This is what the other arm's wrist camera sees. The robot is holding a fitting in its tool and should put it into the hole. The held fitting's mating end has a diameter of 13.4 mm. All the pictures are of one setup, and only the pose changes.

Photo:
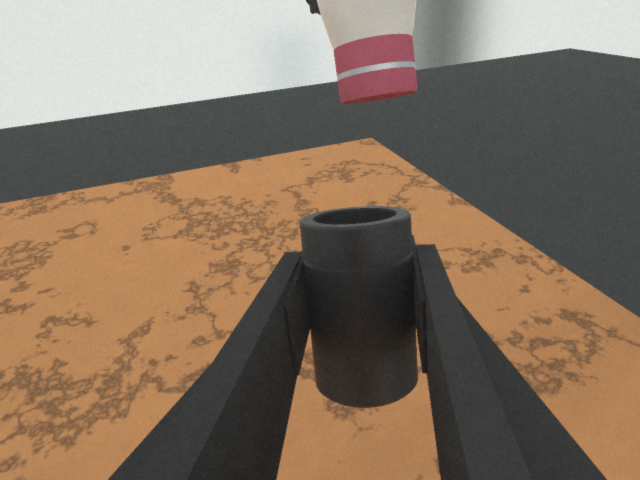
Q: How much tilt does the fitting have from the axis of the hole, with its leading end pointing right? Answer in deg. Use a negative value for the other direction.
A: 3
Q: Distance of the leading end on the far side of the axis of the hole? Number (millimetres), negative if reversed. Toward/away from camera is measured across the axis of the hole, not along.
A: 1.9
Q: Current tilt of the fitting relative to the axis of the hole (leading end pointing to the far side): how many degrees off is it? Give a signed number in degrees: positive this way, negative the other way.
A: -1

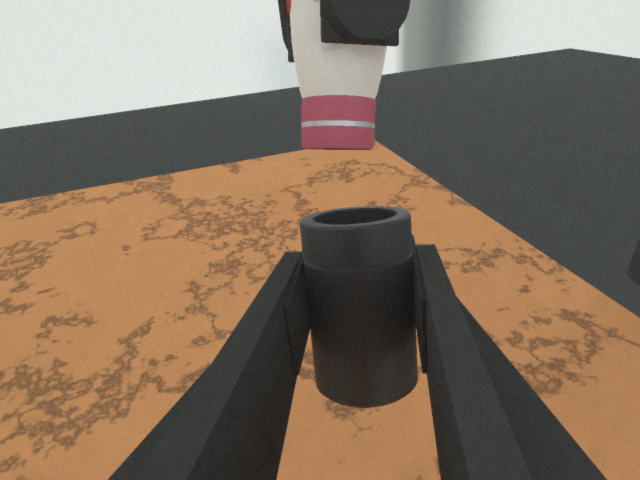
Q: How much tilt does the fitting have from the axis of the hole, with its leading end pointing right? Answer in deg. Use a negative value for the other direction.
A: -6
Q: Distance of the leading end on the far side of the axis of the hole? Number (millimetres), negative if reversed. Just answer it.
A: 5.0
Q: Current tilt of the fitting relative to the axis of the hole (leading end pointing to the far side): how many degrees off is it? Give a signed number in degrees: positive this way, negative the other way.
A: -4

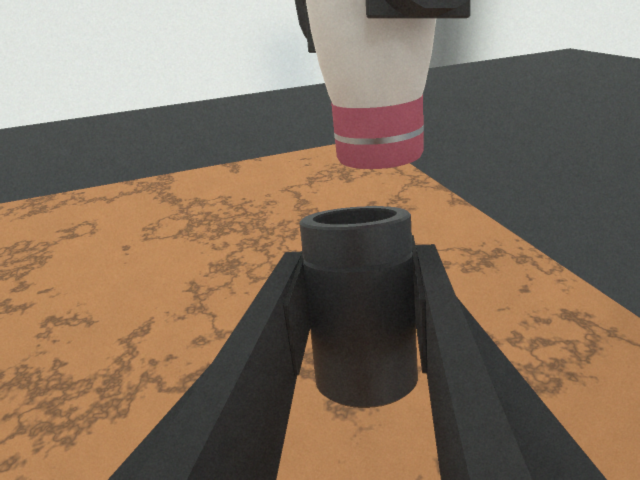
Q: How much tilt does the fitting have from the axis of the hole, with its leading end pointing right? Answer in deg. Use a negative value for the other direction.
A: 0
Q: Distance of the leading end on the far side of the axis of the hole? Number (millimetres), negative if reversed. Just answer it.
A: -8.8
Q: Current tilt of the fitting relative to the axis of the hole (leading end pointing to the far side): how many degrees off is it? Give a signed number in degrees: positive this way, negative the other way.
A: 13
